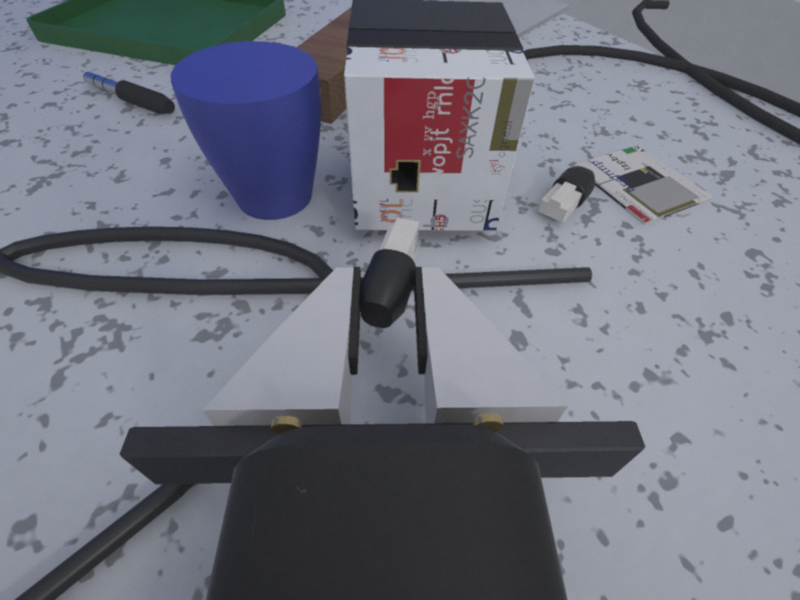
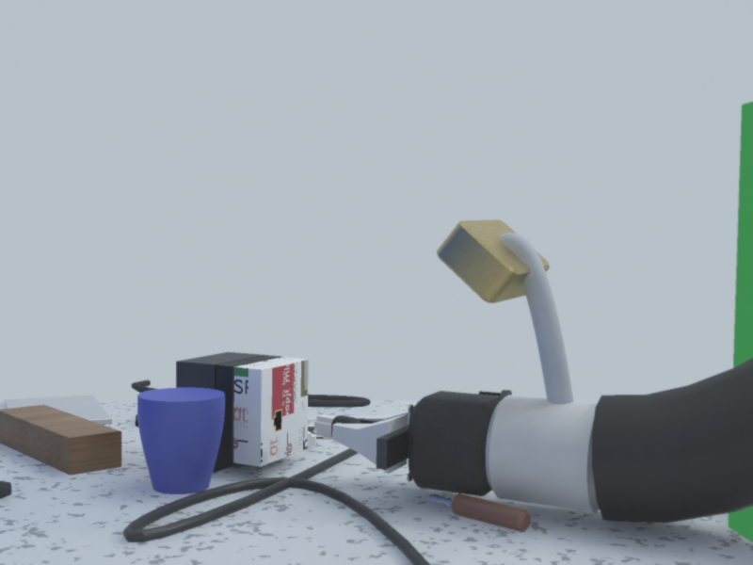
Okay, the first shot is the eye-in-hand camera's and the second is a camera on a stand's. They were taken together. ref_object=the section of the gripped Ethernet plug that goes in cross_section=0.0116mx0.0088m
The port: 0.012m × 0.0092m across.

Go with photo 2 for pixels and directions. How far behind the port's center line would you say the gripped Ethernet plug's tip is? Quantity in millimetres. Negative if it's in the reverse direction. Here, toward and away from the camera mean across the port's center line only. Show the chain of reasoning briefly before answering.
Photo 2: tip at [320, 424], port at [278, 420]
Photo 1: tip at [407, 234], port at [407, 176]
Let g be the gap along the axis, d the offset away from photo 2's camera, and s the offset downward in photo 2
s ≈ -0.4 mm
In photo 2 it looks 25.4 mm out along the axis: 0.86 g + 0.52 d = 25.4
In photo 1 it looks -0.9 mm across the axis (right is positive): 0.95 d - 0.3 s = -0.9
Solving: g = 30.2 mm, d = -1.1 mm
Answer: -1.1
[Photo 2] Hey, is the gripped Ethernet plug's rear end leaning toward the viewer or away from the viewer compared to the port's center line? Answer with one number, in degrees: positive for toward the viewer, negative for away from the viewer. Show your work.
Tip at [320, 424]
10 mm back along its center line: [332, 426]
If it were straight, that would be at [335, 426]
The difference has a component of 2.1 px toward the viewer
At about 0.78 px/mm, that's 2.1 / 0.78 = 2.7 mm
Its rear end leans asin(2.7 / 10) = 16° that way, so its tip points away from the viewer
Answer: 16
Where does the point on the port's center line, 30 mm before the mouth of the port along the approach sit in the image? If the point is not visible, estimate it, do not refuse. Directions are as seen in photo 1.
[410, 235]
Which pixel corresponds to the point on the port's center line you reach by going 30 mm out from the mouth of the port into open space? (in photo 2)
[320, 425]
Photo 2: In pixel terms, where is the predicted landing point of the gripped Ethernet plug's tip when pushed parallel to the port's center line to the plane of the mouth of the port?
[277, 419]
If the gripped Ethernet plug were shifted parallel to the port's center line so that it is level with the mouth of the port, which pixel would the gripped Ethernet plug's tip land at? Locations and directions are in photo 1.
[405, 175]
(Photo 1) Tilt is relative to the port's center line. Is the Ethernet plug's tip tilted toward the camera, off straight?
No.
